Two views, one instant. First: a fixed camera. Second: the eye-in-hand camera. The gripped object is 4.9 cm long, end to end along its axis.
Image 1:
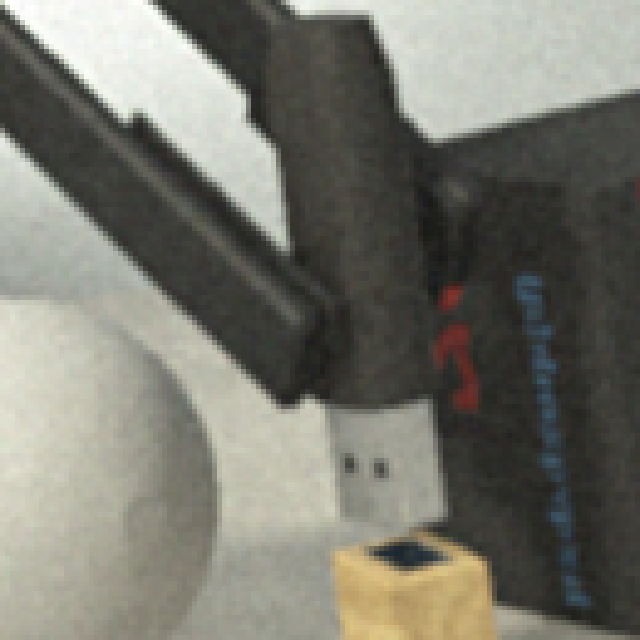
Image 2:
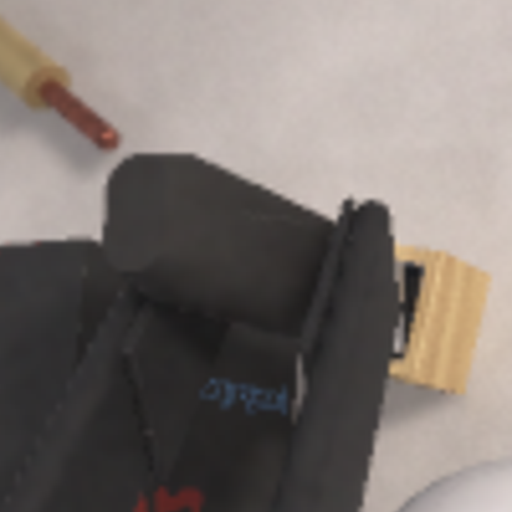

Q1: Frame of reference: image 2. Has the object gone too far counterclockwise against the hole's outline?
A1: Yes
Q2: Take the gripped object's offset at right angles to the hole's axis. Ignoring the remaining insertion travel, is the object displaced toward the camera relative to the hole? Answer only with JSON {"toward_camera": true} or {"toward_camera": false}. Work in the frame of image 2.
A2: {"toward_camera": true}
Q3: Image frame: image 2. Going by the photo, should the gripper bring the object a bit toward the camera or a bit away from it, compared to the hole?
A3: A bit away from the camera, 1 mm.
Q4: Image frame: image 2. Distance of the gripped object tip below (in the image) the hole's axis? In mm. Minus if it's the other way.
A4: 0
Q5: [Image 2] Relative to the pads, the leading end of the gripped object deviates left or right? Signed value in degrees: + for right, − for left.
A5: 19
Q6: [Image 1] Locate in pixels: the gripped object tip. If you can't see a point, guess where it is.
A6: [393, 518]
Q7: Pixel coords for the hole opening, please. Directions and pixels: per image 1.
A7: [407, 555]
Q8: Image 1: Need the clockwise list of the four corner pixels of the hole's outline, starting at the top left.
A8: [361, 550], [410, 538], [453, 561], [404, 573]
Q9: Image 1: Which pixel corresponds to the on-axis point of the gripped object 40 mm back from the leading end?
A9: [334, 110]
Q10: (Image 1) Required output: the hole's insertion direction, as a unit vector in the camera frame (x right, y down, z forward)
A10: [0.13, 0.99, 0.06]
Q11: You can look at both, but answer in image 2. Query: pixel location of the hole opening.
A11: [396, 310]
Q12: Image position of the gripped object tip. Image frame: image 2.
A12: [387, 307]
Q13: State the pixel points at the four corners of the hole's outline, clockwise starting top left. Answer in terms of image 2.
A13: [391, 260], [424, 266], [402, 360], [369, 353]
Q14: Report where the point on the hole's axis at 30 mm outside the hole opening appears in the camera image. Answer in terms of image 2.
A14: [267, 260]
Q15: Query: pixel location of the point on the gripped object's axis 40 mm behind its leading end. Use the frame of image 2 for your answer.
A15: [194, 234]
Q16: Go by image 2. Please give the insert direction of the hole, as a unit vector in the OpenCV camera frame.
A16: [0.35, 0.18, 0.92]
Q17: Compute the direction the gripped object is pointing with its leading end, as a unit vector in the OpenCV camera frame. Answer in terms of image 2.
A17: [0.35, 0.18, 0.92]
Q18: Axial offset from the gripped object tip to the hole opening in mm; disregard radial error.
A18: 4 mm
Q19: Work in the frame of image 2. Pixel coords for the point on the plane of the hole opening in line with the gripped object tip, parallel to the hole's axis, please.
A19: [401, 313]
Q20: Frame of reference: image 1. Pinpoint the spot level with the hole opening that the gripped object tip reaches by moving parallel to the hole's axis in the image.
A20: [398, 557]
